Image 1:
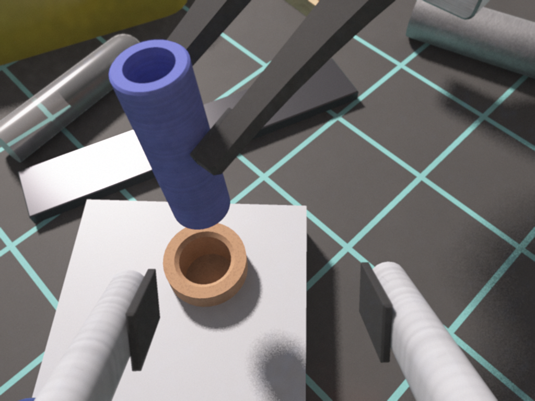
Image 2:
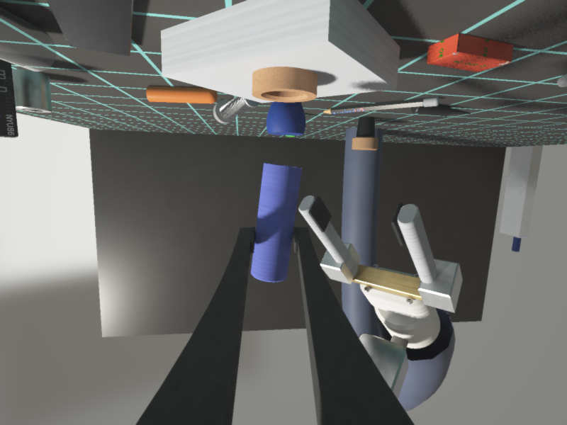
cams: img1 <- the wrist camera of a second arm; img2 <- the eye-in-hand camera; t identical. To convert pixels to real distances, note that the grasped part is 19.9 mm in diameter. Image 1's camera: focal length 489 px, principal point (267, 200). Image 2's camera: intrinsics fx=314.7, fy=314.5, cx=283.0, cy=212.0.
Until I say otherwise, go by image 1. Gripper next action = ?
Tilt the grasped part's tail end 3° to the right and 4° toward the viewer, pivoting on its tip. Move the grasped part 4.3 mm to the left and 2.5 mm toward the viewer. Then slide it straight in.
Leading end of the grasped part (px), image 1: (201, 204)
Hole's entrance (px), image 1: (204, 258)
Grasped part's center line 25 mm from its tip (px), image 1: (183, 158)
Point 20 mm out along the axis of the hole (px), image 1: (197, 235)
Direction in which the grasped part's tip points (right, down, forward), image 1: [0.10, 0.57, 0.82]
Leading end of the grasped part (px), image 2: (282, 165)
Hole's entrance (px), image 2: (284, 96)
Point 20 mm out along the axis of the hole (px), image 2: (283, 135)
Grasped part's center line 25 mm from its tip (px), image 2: (276, 212)
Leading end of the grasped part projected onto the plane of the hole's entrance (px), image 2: (285, 94)
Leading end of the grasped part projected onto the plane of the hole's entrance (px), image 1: (213, 249)
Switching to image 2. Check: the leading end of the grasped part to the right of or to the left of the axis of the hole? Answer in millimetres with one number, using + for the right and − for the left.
0.4
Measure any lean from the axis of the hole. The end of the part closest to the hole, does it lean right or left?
It leans right.
